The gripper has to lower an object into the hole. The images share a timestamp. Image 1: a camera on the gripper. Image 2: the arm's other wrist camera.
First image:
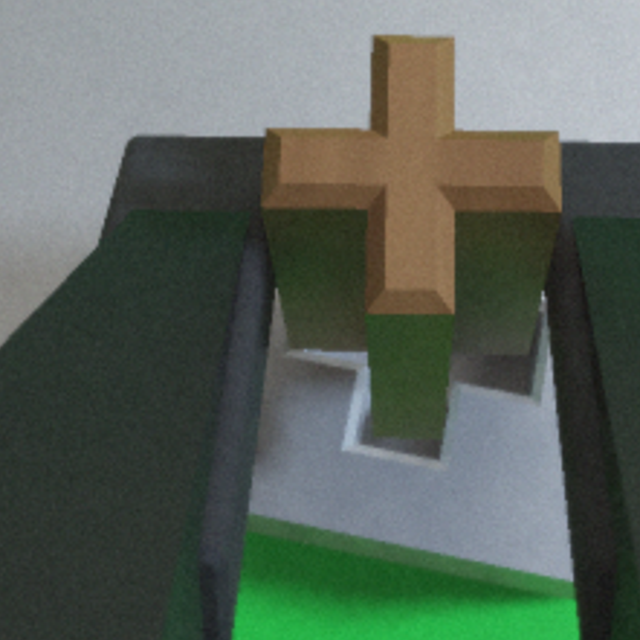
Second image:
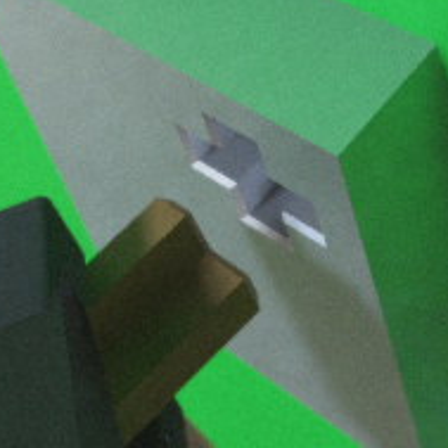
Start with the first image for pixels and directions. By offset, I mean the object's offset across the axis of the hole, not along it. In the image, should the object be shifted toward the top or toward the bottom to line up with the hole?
Toward the top

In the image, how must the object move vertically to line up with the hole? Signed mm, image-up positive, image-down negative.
+1.4 mm

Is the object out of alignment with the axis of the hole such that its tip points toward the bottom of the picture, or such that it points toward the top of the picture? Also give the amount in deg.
5 deg down

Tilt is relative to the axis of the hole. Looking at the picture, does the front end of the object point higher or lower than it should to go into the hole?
lower

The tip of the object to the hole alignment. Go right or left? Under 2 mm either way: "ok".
ok

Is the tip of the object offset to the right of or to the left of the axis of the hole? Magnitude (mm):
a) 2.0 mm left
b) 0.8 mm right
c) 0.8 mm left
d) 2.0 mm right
c

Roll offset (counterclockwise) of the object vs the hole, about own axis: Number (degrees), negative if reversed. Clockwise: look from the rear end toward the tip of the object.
10
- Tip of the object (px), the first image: (409, 323)
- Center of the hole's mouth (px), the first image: (419, 328)
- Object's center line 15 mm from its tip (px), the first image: (410, 247)
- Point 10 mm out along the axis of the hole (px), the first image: (421, 297)
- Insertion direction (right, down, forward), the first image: [0.02, 0.39, 0.92]
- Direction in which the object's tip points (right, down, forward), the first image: [0.02, 0.47, 0.88]
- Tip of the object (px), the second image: (207, 251)
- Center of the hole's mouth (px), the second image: (248, 183)
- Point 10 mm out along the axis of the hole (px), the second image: (185, 252)
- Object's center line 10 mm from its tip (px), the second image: (136, 321)
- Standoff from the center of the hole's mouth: 8.4 mm
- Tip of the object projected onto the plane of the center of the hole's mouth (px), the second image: (260, 193)
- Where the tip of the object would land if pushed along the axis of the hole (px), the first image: (408, 348)

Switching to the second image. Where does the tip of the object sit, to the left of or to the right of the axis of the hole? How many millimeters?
1.6 mm right

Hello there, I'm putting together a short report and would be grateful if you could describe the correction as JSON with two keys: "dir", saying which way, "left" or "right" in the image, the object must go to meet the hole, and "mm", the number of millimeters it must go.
{"dir": "left", "mm": 1.6}
